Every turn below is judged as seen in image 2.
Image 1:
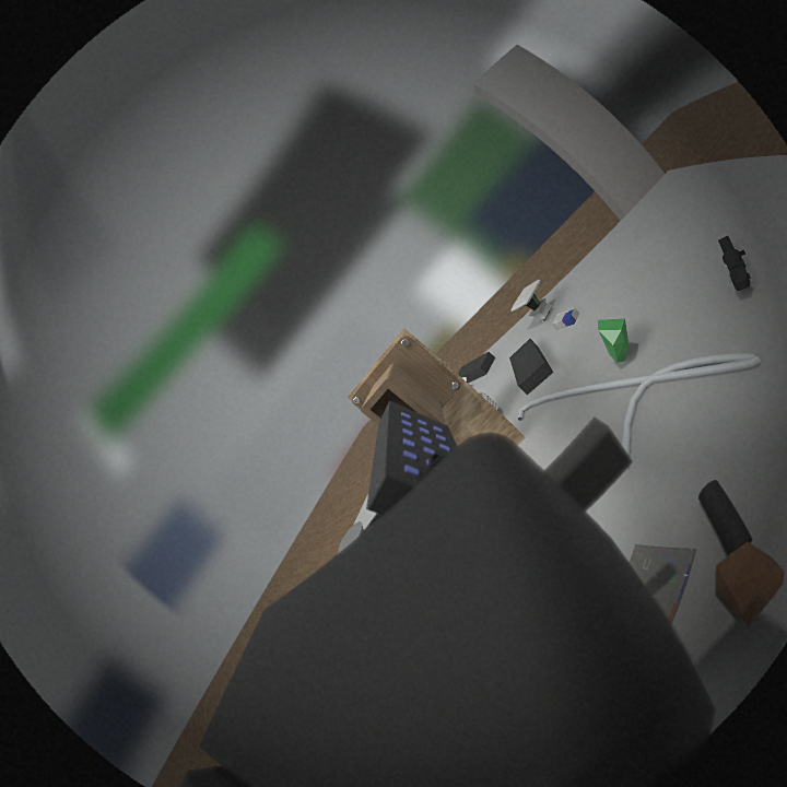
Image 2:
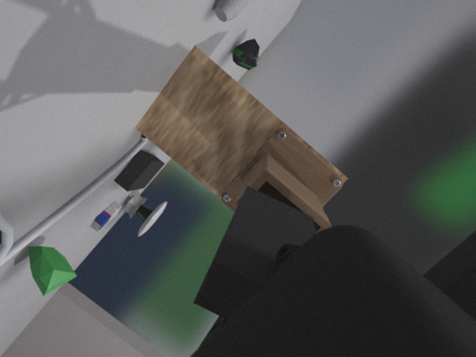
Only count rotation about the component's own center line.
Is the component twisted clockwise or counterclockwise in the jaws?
counterclockwise

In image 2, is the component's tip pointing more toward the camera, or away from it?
away
